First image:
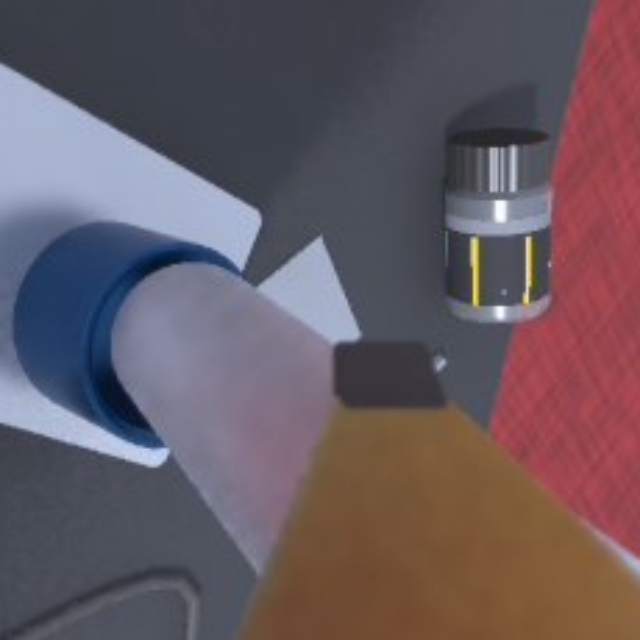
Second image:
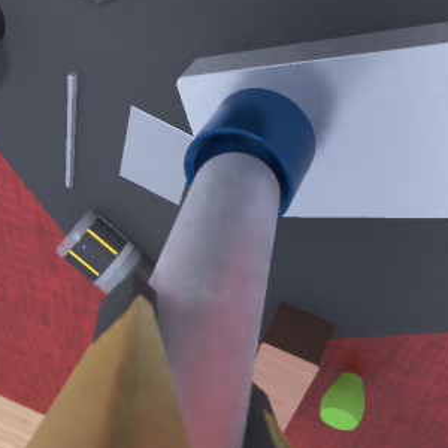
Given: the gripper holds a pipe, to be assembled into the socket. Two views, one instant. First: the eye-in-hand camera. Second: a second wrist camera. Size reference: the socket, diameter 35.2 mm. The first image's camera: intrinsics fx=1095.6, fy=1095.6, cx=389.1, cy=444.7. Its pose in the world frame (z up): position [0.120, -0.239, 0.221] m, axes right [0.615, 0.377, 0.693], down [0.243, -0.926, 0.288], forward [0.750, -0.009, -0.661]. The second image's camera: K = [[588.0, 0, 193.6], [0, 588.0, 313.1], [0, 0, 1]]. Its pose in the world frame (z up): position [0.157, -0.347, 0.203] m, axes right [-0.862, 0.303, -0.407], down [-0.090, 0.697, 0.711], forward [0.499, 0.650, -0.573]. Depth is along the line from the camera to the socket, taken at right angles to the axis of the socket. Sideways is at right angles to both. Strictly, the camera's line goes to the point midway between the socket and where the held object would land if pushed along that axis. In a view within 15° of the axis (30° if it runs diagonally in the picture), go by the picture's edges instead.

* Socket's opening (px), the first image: (177, 348)
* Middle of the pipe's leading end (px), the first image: (191, 342)
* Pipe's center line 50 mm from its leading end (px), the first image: (278, 427)
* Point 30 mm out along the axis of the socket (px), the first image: (271, 386)
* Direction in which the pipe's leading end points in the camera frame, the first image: [-0.42, -0.34, 0.84]
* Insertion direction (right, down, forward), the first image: [-0.69, -0.29, 0.66]
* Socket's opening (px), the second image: (236, 181)
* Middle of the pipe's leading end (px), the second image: (235, 195)
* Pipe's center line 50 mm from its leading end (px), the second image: (213, 271)
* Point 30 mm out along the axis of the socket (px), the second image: (202, 234)
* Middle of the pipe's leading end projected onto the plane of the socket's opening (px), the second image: (241, 186)
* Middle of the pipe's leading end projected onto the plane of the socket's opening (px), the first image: (176, 336)

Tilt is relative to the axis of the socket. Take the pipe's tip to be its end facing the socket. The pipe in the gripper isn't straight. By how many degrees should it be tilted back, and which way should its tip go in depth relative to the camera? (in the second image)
18°, tip toward the camera

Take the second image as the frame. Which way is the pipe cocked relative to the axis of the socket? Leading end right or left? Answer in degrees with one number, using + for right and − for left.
-7

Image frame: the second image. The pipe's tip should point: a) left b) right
b

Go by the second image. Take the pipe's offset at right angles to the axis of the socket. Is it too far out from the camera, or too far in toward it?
Too far out from the camera, 0.9 mm.

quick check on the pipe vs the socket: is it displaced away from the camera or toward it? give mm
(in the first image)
toward the camera, 1.1 mm
